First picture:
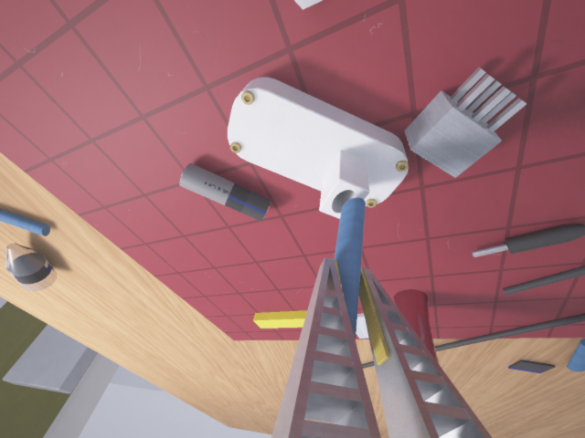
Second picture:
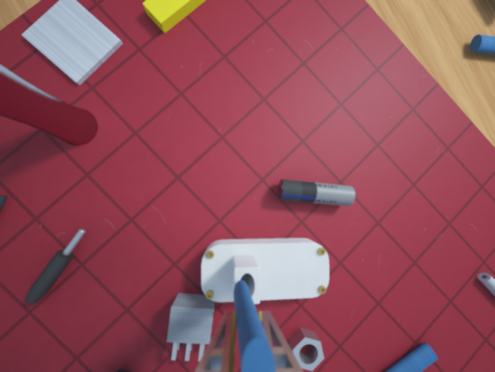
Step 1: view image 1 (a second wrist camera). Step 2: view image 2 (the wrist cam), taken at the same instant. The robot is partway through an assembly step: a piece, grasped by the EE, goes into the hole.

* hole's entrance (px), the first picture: [343, 202]
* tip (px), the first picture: [353, 207]
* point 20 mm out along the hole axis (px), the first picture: [342, 239]
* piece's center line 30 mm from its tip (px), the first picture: [345, 278]
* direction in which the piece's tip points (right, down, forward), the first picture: [0.22, -0.78, 0.58]
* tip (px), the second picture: [241, 294]
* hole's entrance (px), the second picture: [247, 286]
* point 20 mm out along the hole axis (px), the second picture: [251, 308]
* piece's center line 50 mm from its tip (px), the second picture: [255, 356]
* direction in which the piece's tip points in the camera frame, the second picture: [-0.10, 0.21, 0.97]
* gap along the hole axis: 3.8 mm
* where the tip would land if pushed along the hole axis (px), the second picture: [240, 290]
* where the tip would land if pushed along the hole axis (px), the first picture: [352, 201]
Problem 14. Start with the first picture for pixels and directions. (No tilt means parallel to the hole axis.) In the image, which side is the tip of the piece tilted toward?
Right
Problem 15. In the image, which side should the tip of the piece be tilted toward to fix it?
Left
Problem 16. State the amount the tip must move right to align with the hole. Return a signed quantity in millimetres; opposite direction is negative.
-3.8
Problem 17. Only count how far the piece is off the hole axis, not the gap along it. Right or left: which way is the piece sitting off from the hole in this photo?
right
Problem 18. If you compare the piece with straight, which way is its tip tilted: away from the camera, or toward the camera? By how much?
Toward the camera, 8 degrees
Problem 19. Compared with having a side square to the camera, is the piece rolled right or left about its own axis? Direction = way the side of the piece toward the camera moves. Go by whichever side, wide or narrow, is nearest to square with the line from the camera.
right
